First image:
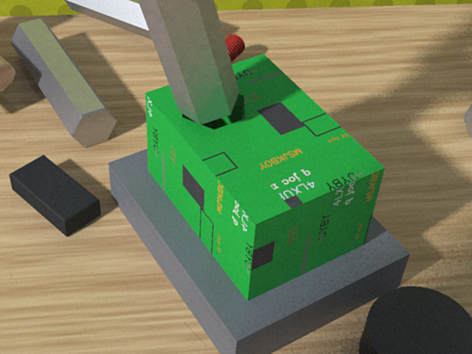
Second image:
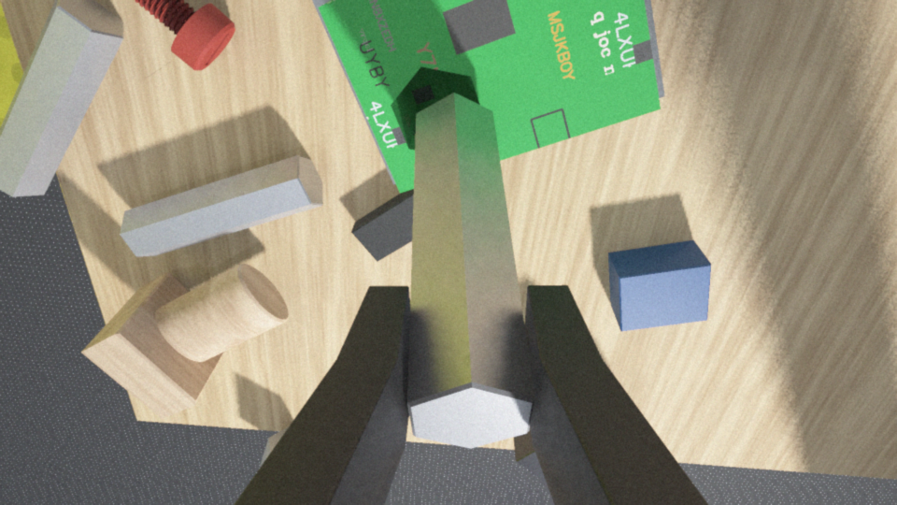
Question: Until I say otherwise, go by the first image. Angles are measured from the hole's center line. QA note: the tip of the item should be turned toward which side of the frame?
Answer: Left
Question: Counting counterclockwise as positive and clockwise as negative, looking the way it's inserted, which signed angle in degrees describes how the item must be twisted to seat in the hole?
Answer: 18°
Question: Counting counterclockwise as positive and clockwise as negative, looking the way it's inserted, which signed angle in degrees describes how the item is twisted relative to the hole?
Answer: -18°
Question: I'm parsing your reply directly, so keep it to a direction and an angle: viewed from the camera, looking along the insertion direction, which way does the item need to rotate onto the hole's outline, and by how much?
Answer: counterclockwise 18°
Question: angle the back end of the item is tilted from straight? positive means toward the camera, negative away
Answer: +6°
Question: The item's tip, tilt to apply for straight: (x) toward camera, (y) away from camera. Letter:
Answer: x
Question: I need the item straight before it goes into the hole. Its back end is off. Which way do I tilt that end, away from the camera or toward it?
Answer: Away from the camera.
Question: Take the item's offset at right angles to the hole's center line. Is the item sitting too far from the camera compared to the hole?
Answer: No
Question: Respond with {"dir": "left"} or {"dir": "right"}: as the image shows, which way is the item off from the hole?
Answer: {"dir": "left"}
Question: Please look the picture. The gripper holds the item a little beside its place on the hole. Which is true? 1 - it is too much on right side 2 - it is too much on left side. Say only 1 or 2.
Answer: 2
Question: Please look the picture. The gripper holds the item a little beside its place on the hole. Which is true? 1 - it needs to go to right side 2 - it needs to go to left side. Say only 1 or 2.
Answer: 1
